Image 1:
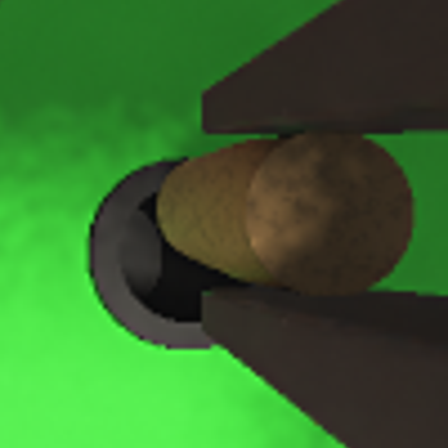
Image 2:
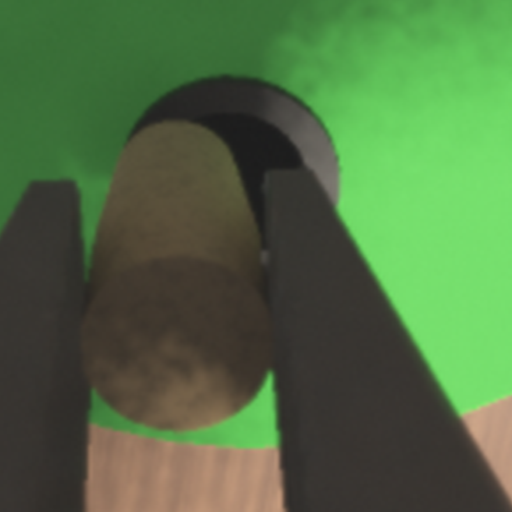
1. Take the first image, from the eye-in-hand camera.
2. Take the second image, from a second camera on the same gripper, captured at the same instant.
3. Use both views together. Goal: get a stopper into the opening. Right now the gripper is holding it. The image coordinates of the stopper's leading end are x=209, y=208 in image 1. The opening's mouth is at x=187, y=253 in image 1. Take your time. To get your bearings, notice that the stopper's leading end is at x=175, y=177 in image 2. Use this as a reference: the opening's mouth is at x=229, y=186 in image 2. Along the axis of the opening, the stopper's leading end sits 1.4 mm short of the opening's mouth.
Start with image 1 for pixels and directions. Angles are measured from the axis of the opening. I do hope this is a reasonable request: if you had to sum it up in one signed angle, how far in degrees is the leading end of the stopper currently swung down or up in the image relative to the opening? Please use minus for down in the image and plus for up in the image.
+2.5°

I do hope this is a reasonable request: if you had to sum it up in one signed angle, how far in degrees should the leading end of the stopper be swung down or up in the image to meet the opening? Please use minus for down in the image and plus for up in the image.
-2.5°

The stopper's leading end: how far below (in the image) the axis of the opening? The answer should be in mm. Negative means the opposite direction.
-3.9

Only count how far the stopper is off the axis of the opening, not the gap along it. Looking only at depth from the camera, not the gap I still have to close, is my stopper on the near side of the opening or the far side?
It's on the far side.

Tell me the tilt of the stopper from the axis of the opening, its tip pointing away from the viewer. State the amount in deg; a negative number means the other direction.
0.2

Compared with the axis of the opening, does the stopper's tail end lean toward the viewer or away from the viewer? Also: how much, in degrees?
Toward, 0.2°
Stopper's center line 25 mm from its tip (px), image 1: x=320, y=213
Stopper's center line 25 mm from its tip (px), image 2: x=177, y=332
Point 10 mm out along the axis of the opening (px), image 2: x=227, y=242
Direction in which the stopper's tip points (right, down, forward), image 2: [0.01, -0.34, 0.94]
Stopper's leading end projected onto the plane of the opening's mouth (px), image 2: x=176, y=169
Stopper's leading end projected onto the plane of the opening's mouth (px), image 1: x=203, y=208
